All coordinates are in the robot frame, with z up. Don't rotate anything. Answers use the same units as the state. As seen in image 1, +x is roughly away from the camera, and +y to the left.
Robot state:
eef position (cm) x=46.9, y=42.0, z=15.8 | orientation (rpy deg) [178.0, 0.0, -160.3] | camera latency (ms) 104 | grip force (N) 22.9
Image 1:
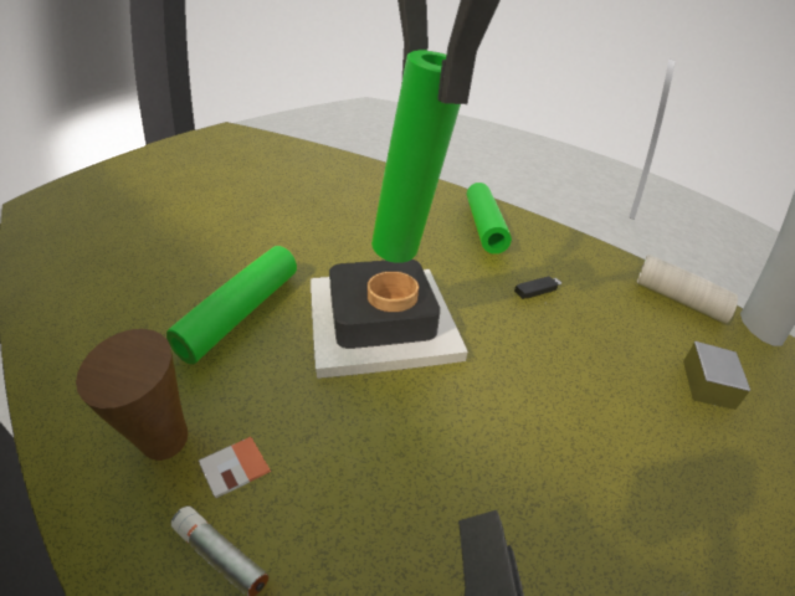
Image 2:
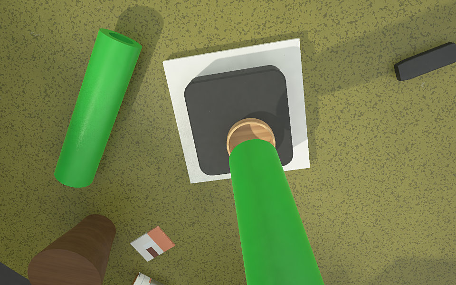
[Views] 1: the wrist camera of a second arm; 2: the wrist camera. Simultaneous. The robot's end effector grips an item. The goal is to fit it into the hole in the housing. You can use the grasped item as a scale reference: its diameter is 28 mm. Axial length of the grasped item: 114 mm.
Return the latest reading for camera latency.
104 ms

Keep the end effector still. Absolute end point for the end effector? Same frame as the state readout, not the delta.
x=46.9, y=42.0, z=15.8
